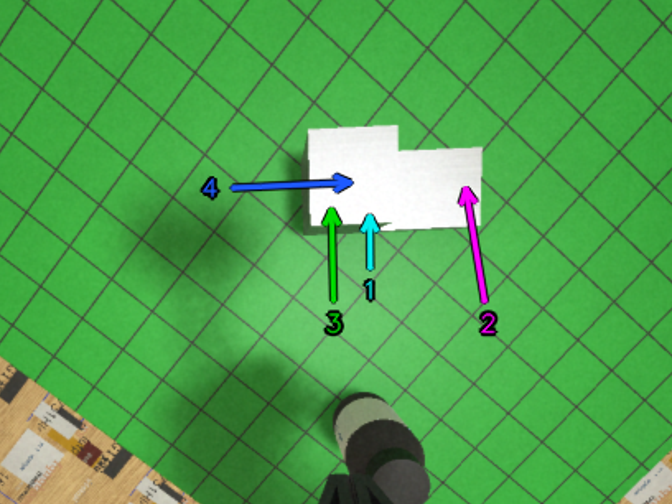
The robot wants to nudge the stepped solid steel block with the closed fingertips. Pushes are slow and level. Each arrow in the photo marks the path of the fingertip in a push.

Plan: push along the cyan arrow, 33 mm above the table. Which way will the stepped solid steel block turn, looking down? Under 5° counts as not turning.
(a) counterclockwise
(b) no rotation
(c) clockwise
b
